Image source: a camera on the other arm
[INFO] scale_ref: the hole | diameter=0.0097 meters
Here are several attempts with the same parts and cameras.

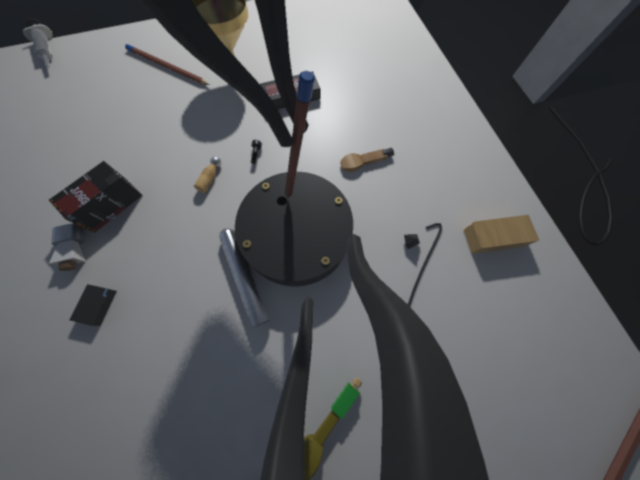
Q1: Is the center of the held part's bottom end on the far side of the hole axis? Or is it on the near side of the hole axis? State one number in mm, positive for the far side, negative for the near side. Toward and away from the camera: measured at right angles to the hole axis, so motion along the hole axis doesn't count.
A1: 0.7

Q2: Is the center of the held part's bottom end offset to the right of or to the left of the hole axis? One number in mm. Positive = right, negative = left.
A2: 5.9

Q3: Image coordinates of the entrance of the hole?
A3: [281, 200]

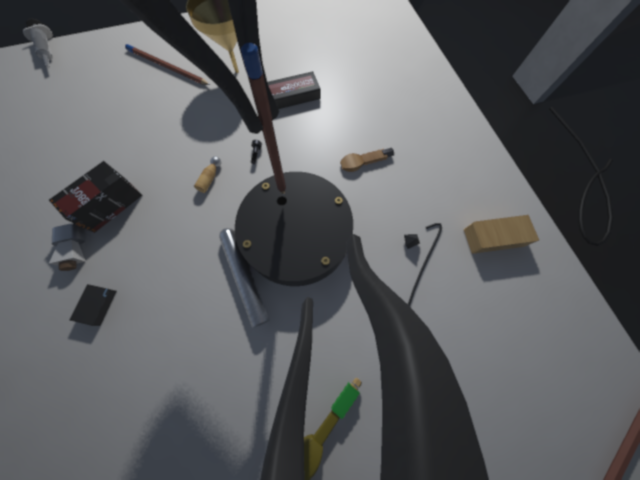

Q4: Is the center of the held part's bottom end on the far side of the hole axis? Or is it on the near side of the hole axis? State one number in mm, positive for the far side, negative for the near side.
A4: 1.9

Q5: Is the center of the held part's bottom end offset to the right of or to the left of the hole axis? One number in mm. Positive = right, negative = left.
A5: 2.8

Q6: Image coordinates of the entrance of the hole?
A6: [281, 200]

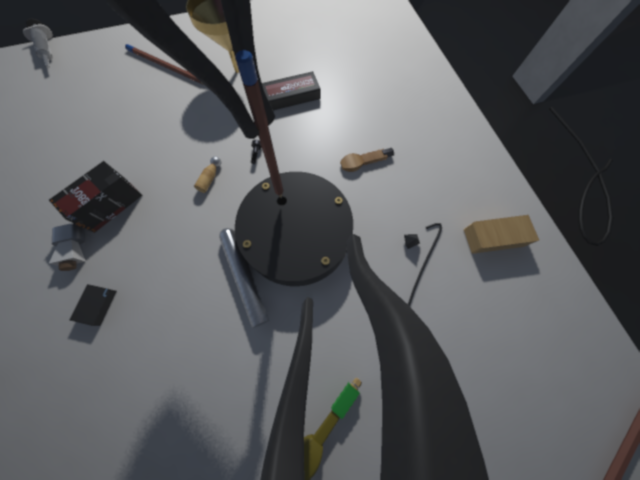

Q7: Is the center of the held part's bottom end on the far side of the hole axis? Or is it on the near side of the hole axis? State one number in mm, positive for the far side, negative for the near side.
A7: 0.0

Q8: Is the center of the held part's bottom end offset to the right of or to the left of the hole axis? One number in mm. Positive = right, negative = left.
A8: 0.0

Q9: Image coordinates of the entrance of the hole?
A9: [281, 200]

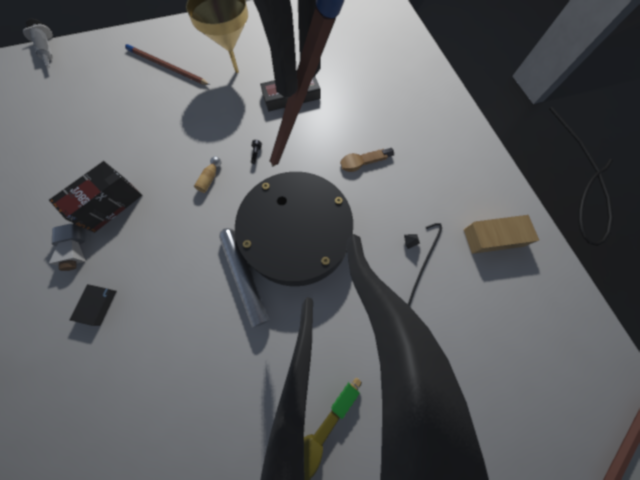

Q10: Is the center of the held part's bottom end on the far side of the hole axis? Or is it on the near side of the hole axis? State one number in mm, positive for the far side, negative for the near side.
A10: -3.7

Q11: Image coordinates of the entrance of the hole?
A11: [281, 200]

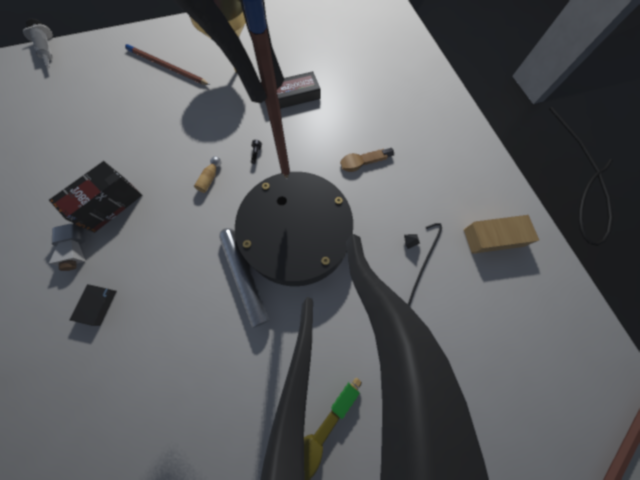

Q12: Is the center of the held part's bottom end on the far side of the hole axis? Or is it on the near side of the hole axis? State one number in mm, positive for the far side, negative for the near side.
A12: 5.7

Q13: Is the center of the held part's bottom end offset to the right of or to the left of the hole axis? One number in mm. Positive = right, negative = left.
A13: 8.8

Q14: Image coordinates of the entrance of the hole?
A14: [281, 200]
